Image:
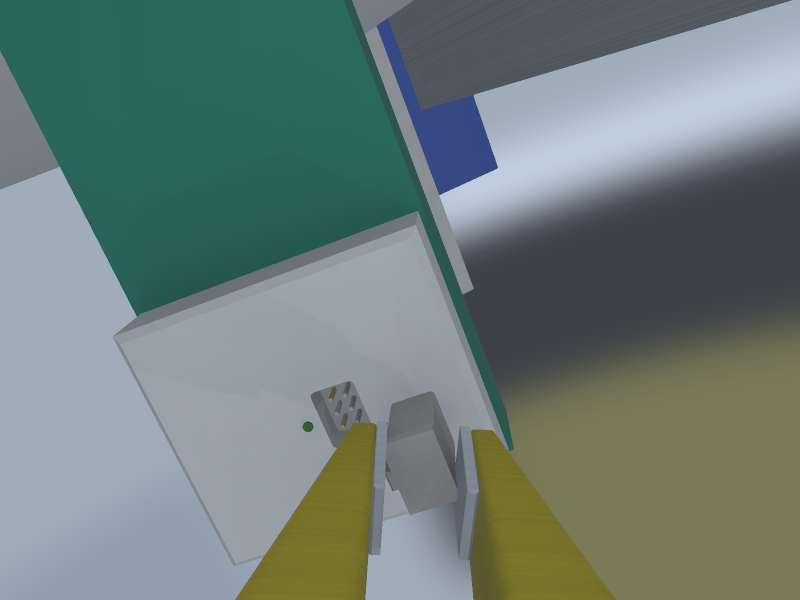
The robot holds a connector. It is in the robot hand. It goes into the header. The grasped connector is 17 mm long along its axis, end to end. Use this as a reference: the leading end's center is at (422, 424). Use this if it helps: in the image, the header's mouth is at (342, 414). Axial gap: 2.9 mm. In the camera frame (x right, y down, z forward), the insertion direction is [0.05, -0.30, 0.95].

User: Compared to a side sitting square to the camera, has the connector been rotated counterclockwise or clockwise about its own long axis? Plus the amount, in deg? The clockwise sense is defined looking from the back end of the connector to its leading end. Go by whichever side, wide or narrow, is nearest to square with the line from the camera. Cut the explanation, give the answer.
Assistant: 23 degrees counterclockwise
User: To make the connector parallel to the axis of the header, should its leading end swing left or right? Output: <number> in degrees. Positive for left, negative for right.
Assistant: 0
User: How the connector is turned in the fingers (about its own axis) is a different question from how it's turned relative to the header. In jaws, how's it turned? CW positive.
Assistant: -25°
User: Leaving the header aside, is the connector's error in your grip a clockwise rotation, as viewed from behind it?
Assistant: No
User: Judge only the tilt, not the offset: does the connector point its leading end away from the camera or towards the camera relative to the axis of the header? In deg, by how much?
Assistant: 0 degrees
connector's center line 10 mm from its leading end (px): (421, 452)
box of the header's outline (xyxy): [308, 379, 376, 449]
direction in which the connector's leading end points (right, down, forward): [0.05, -0.30, 0.95]
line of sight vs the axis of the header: 28 degrees
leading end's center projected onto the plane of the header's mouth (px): (423, 417)
